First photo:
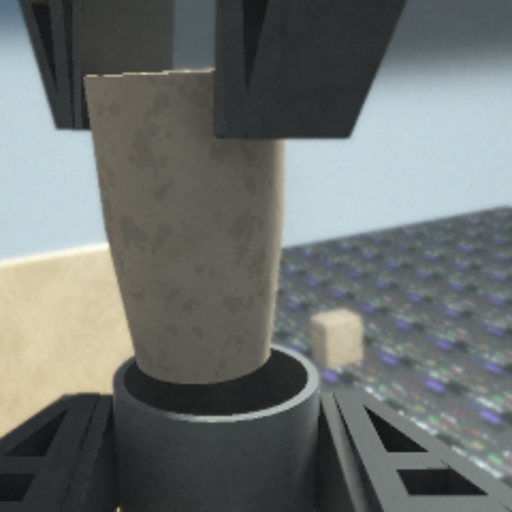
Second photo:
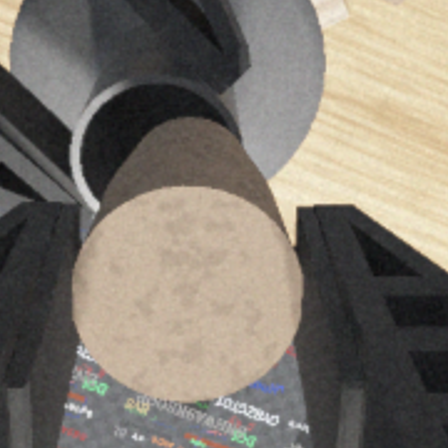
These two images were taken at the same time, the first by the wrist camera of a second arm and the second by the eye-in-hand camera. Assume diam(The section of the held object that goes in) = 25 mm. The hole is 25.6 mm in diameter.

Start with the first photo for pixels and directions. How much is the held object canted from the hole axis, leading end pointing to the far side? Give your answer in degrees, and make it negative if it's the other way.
3

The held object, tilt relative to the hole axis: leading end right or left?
Right

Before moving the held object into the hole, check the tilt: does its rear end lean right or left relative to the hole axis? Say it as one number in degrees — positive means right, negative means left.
-2

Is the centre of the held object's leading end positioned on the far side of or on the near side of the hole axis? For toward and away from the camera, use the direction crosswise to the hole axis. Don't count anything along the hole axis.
Far side
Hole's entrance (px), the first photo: [216, 373]
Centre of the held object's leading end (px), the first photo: [203, 353]
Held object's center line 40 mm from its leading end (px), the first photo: [185, 73]
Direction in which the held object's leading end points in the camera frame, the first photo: [0.05, 0.97, 0.25]
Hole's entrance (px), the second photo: [157, 157]
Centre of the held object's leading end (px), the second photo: [190, 174]
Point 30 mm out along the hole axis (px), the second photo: [146, 247]
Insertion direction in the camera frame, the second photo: [-0.02, -0.24, 0.97]
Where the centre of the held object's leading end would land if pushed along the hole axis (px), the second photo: [190, 173]
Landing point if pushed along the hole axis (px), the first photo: [203, 358]

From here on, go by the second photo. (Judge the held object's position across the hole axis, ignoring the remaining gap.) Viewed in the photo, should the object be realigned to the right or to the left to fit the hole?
Left

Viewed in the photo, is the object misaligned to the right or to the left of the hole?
Right
